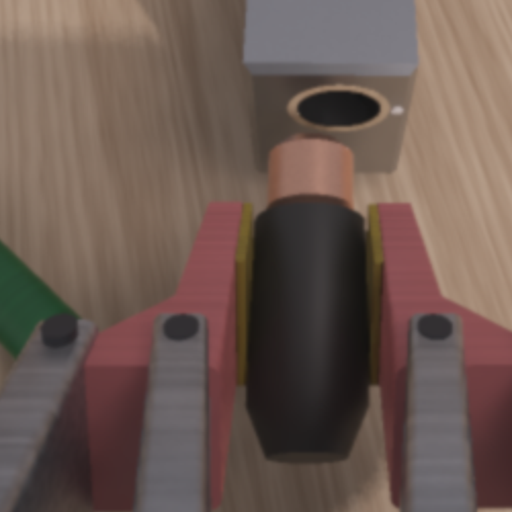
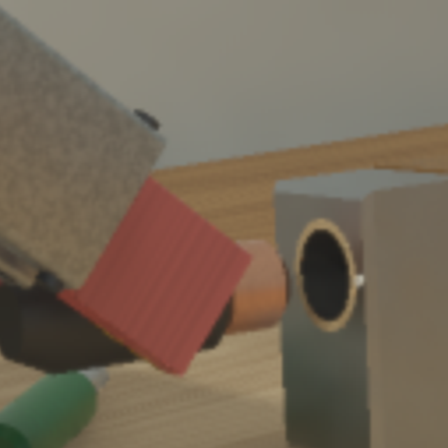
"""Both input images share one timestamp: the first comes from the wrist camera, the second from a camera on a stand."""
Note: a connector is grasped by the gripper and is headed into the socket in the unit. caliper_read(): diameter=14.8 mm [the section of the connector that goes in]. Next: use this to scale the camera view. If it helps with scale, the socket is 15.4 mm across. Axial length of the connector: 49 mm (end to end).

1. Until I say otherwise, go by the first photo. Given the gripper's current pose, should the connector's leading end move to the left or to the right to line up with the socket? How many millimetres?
right, 5 mm
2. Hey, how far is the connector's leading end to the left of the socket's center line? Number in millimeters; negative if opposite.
5
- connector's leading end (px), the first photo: (311, 145)
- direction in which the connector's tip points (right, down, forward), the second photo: [0.93, -0.17, 0.34]
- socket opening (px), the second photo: (325, 275)
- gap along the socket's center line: 7 mm
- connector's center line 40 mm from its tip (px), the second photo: (58, 314)
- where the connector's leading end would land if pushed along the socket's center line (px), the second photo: (309, 277)
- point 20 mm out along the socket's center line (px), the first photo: (339, 217)
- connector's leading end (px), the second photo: (274, 282)
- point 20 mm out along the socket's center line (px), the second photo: (218, 291)
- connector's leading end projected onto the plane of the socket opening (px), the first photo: (311, 110)
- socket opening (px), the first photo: (338, 109)
